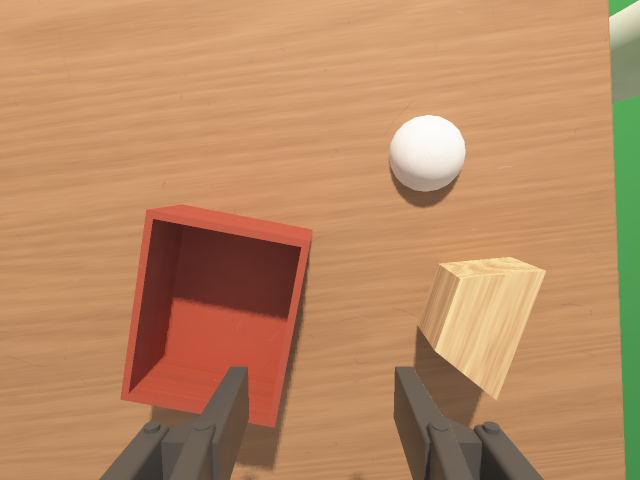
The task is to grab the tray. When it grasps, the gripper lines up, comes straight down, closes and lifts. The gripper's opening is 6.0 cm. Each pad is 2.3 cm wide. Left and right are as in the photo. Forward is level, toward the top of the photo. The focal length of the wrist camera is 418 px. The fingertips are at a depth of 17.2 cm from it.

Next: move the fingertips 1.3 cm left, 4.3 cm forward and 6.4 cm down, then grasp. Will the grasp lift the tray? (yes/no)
yes

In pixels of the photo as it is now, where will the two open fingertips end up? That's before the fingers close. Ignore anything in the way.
(243, 261) and (352, 261)

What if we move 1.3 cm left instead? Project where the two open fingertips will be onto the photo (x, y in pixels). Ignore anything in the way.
(216, 392) and (362, 392)

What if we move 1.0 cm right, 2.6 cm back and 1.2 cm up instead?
(270, 470) and (423, 470)

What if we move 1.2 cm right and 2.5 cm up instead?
(269, 427) and (439, 427)

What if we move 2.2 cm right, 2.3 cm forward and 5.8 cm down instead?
(306, 299) and (416, 299)

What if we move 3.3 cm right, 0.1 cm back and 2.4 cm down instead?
(328, 369) and (456, 369)

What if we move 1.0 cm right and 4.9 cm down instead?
(284, 346) and (397, 346)
